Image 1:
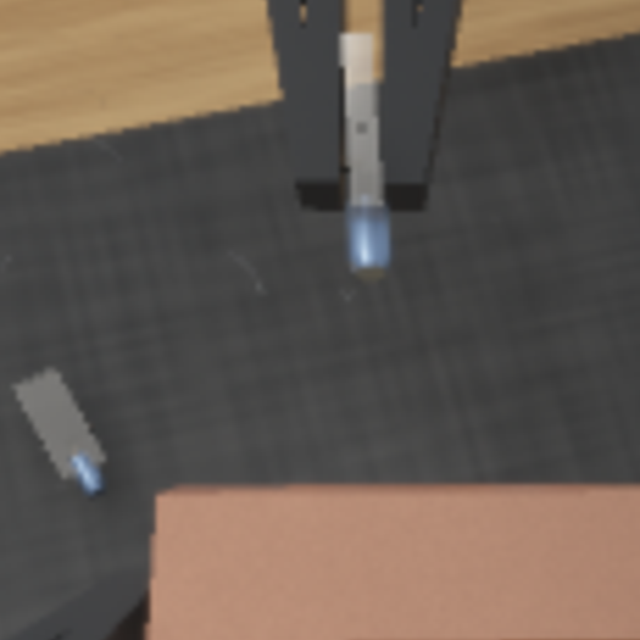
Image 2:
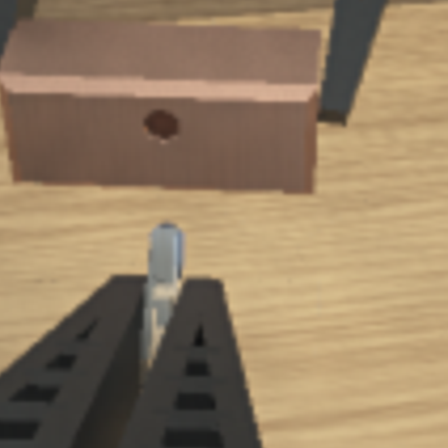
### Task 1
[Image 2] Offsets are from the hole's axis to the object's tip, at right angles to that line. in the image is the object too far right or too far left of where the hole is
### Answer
too far right

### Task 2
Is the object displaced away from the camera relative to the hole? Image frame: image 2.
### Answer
No

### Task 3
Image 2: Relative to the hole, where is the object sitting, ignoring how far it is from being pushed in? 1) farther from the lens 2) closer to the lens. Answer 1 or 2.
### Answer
2

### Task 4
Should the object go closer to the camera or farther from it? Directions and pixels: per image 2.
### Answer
Farther

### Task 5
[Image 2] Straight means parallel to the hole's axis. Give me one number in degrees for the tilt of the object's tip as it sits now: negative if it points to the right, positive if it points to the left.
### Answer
+3.0°

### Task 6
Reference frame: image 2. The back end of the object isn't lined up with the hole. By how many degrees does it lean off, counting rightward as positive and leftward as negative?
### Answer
+3.0°

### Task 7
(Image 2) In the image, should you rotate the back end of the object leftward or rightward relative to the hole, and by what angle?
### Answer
Leftward, 3.0°
